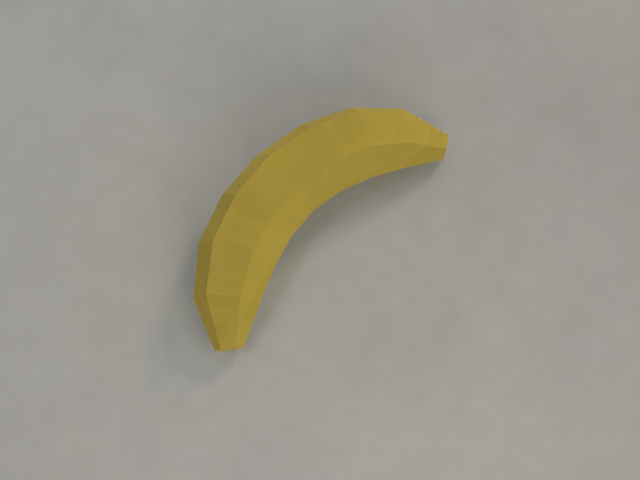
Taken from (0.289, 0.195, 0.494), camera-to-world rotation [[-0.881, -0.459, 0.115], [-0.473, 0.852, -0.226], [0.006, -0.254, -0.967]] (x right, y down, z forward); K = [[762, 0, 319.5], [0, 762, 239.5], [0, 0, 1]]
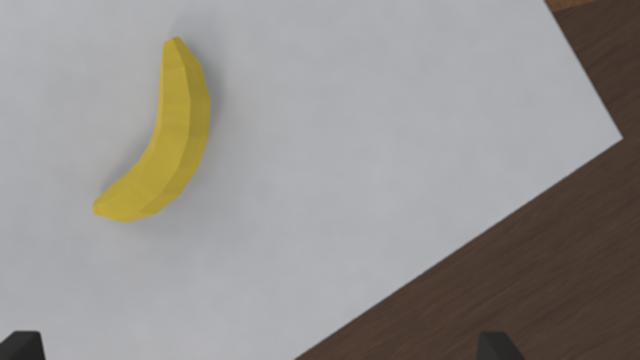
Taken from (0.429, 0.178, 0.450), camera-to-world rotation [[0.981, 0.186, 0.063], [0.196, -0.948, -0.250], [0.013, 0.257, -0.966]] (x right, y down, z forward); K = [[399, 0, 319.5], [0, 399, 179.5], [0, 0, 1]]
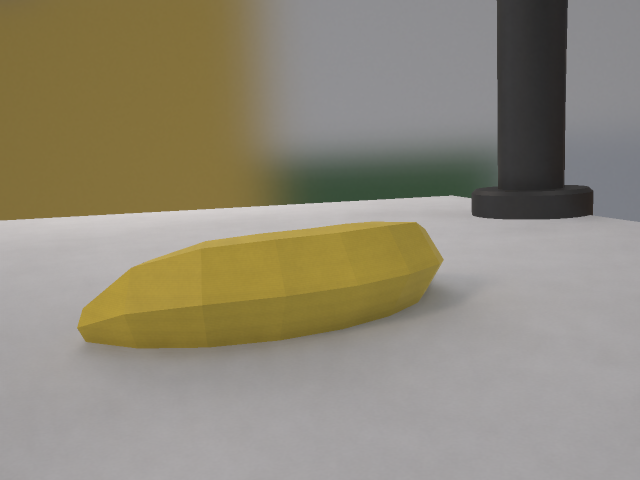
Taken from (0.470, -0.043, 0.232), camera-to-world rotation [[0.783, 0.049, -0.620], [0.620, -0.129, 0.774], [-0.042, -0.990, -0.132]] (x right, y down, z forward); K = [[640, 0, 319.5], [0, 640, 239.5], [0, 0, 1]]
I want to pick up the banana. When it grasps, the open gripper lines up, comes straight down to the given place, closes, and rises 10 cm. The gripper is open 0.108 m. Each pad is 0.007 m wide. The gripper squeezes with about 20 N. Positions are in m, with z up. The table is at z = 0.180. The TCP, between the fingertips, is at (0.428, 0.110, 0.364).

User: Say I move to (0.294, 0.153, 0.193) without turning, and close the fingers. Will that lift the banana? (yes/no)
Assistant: no
